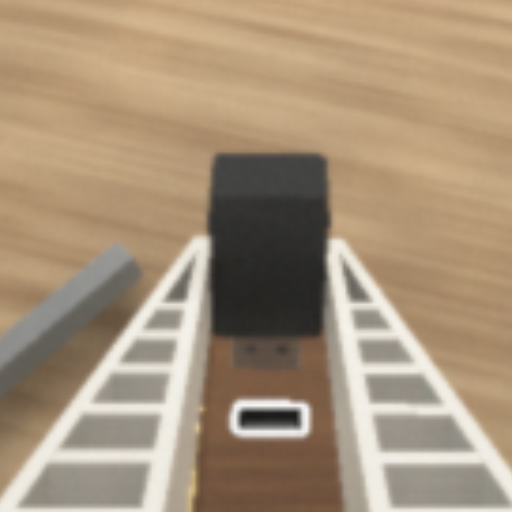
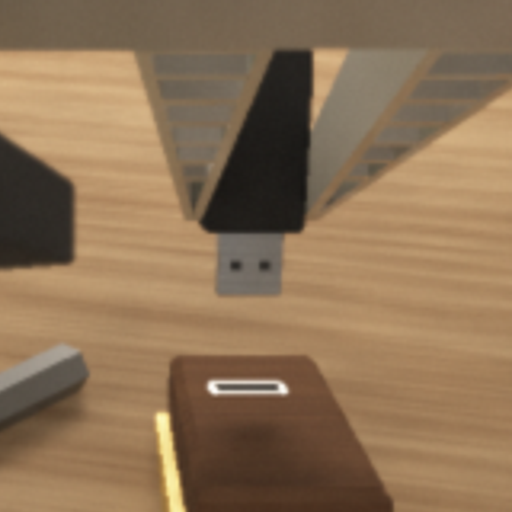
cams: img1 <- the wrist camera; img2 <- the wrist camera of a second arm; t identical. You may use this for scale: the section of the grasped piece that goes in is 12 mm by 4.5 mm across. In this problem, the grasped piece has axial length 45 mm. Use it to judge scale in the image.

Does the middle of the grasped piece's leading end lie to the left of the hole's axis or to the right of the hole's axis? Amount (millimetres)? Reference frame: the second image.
0.9 mm left
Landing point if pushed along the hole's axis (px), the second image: (242, 388)
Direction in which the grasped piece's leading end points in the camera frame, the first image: [-0.02, 0.80, 0.60]
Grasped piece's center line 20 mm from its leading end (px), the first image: (267, 284)
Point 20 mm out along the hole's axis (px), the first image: (271, 355)
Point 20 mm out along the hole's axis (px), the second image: (252, 285)
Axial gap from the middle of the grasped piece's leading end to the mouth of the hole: 18.5 mm
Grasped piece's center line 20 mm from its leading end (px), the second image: (252, 185)
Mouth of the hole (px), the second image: (247, 388)
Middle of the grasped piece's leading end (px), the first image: (266, 359)
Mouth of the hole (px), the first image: (270, 418)
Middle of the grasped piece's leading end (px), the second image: (247, 293)
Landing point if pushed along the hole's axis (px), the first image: (265, 418)
